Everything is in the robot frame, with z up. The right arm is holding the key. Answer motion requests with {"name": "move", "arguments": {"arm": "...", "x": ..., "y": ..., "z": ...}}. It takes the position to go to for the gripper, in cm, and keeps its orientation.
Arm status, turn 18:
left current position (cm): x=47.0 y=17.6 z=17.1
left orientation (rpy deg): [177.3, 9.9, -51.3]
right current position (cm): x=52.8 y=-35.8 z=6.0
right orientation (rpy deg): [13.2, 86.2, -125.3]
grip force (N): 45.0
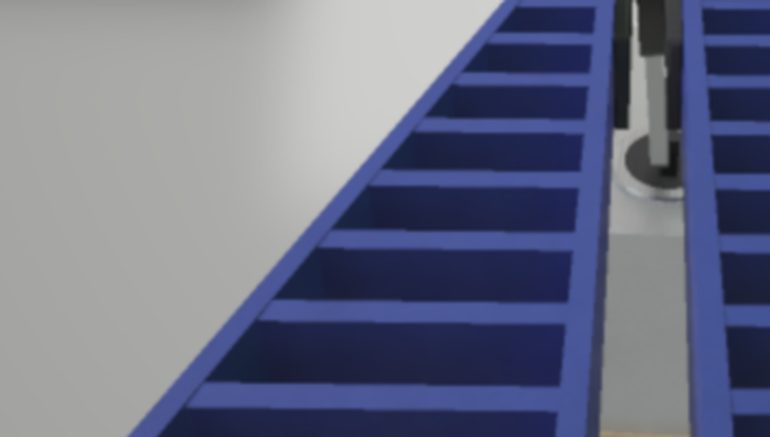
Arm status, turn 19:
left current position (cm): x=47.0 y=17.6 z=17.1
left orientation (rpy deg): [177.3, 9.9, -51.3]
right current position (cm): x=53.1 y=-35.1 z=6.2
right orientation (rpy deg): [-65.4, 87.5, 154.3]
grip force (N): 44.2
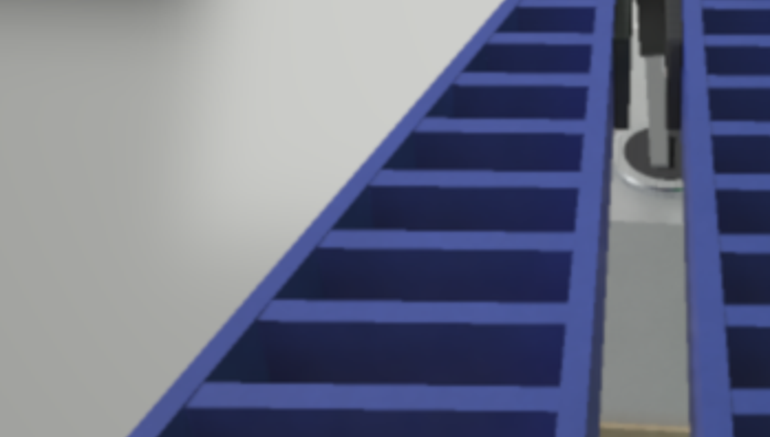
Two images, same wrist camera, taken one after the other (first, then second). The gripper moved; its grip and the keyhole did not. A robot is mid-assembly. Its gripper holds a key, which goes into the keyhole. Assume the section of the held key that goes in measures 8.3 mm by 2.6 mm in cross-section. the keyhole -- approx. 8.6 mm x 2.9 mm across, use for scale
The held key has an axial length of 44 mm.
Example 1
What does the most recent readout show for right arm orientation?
[-65.4, 87.5, 154.3]
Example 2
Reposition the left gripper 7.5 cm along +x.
{"name": "move", "arguments": {"arm": "left", "x": 54.5, "y": 17.6, "z": 17.1}}
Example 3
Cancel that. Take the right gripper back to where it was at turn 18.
{"name": "move", "arguments": {"arm": "right", "x": 52.8, "y": -35.8, "z": 6.0}}
